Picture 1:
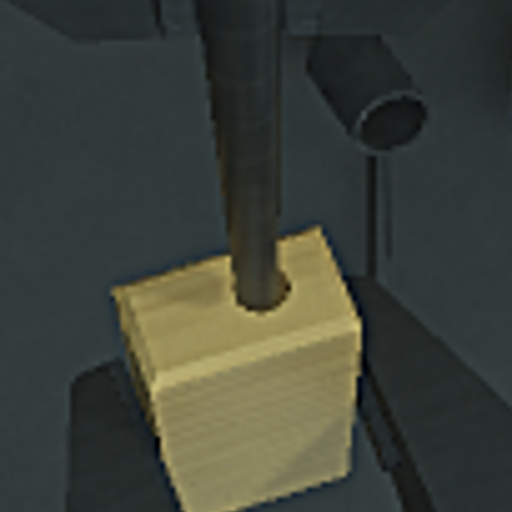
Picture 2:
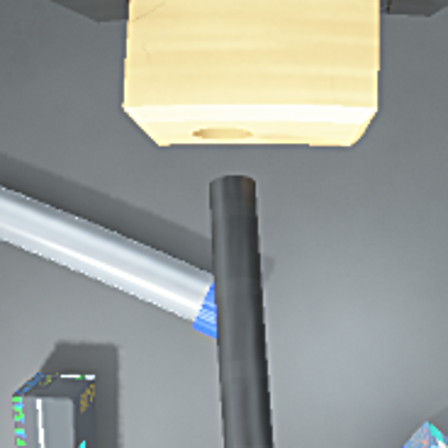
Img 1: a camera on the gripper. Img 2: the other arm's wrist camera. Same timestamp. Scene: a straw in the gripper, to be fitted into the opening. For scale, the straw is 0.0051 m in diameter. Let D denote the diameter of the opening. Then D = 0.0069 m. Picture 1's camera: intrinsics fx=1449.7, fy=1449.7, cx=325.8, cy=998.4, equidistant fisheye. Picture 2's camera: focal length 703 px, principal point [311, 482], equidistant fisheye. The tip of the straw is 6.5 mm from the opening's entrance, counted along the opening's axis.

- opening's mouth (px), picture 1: [260, 288]
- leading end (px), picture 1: [256, 286]
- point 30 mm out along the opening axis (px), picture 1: [256, 146]
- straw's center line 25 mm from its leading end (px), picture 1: [253, 231]
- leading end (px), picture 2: [232, 184]
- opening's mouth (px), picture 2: [222, 133]
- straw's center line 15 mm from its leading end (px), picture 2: [239, 314]
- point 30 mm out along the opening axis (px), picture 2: [218, 389]
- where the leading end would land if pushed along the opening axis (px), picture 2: [233, 127]
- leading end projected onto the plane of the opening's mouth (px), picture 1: [257, 313]
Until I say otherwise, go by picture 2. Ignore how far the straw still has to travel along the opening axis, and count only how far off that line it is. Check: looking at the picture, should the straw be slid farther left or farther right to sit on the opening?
Farther left
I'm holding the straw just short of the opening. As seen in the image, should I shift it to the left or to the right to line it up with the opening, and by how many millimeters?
To the left, 1 mm
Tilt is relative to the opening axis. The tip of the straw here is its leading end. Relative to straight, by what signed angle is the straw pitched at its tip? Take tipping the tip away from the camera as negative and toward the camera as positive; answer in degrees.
-16°
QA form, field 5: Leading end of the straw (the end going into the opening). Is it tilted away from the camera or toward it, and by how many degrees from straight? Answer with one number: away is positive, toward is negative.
16°
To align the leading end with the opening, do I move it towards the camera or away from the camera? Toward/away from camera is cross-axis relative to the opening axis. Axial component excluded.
away
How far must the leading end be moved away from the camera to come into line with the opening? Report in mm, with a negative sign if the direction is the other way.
+3
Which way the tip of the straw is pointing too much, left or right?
It points too much to the left.
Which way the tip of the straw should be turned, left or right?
It should be turned to the right.
